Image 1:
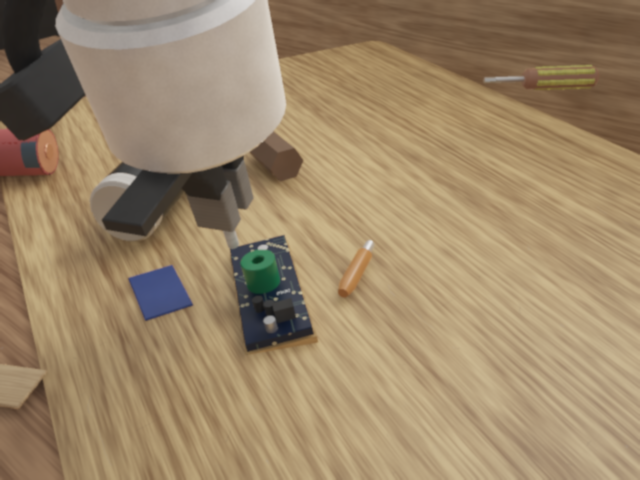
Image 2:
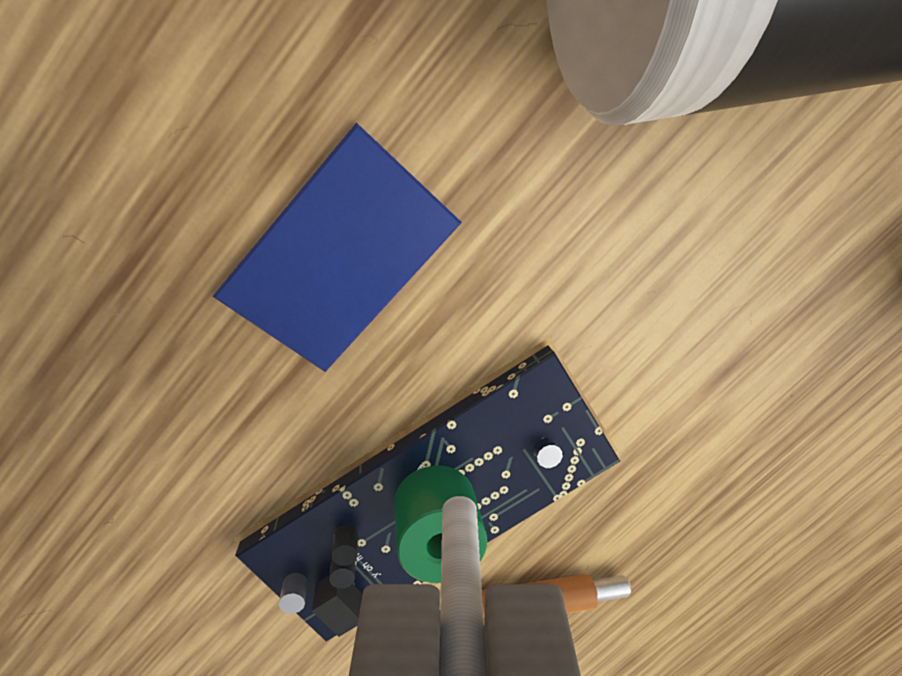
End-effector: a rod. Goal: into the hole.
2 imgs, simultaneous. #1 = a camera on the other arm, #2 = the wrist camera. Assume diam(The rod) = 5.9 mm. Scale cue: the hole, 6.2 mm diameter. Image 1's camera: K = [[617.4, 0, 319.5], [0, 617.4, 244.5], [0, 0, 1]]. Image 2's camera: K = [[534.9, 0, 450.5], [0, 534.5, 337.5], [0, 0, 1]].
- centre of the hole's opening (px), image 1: (257, 259)
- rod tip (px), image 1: (233, 244)
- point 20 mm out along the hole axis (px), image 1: (248, 226)
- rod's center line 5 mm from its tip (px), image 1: (231, 237)
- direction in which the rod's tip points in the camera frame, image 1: [0.12, 0.70, 0.70]
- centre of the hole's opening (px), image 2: (442, 548)
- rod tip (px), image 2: (459, 509)
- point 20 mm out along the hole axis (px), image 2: (458, 637)
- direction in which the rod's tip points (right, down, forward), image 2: [0.00, -0.41, 0.91]
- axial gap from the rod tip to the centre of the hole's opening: 6.2 mm
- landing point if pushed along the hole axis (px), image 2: (454, 488)
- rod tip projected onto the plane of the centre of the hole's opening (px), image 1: (236, 254)
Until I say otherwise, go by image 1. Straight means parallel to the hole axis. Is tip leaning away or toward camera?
away
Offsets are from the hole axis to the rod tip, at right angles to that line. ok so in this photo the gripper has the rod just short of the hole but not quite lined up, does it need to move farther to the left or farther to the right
farther to the right
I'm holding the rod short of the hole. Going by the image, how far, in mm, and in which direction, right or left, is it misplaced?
9.6 mm, left
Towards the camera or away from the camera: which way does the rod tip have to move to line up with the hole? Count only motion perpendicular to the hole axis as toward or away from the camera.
towards
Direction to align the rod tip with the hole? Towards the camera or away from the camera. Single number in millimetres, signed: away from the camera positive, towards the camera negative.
-9.4
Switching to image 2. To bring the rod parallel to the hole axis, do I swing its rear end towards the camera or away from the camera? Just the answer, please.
towards
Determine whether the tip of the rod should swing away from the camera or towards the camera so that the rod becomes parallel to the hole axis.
away
